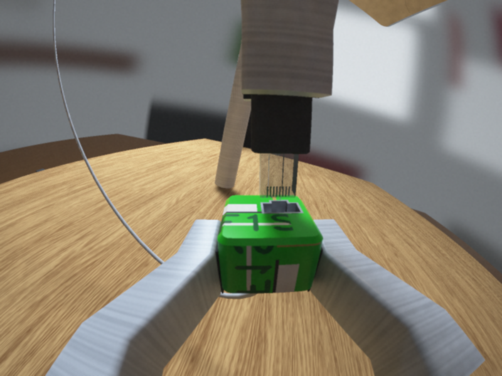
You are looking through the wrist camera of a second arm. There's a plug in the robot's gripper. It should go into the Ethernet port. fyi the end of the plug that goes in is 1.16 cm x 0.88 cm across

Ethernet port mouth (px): (281,207)
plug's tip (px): (276,194)
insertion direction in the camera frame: [-0.01, 0.94, 0.34]
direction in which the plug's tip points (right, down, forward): [0.00, 0.94, 0.34]
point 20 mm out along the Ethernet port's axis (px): (284,150)
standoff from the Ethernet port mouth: 5.1 mm
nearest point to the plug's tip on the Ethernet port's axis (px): (282,194)
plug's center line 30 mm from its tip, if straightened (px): (279,102)
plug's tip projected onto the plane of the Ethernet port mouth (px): (275,207)
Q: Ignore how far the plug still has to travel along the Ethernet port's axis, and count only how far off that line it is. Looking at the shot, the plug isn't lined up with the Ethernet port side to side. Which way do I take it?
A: Right
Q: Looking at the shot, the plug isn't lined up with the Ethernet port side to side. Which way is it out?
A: Left
